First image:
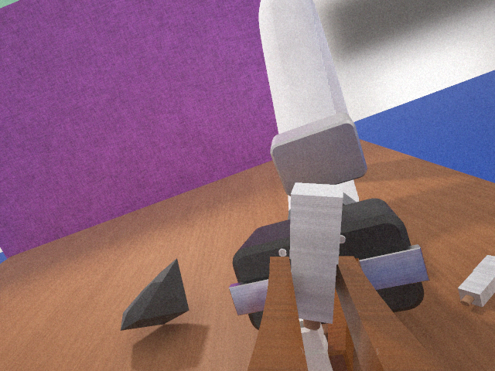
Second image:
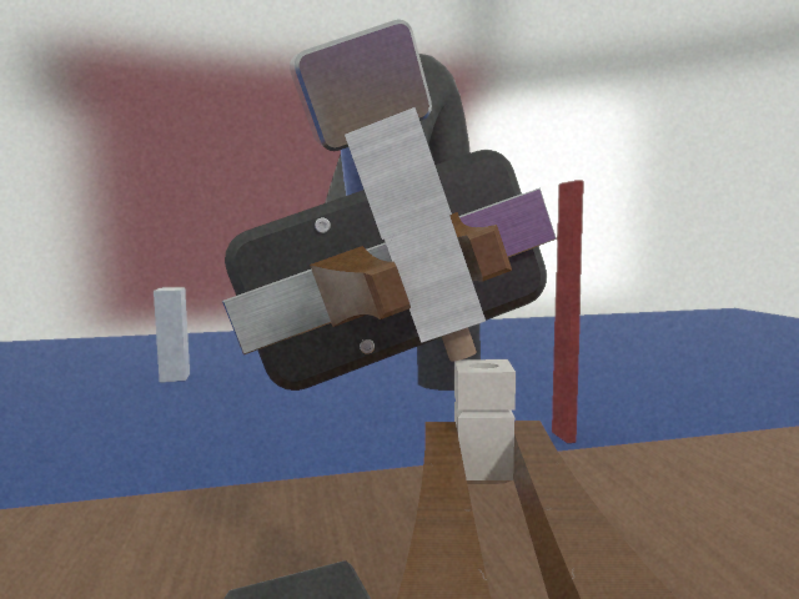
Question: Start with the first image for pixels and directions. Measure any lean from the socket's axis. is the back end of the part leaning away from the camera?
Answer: no

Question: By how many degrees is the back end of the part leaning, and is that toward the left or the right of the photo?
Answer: 17.5°, toward the right.

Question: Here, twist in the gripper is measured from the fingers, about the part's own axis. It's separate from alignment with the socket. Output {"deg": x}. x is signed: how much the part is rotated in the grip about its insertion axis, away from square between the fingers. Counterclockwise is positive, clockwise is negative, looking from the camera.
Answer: {"deg": -12.8}

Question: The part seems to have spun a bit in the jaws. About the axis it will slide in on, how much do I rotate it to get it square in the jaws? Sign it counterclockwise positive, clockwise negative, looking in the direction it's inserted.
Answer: 12.8°

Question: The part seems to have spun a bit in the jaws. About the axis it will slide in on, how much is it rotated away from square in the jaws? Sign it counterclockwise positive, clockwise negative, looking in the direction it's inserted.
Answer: -12.8°

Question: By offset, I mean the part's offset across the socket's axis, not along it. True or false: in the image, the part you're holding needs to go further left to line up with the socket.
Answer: True

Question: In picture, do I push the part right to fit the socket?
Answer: No

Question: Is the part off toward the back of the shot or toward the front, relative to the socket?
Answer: Toward the front

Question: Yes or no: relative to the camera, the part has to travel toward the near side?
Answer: No
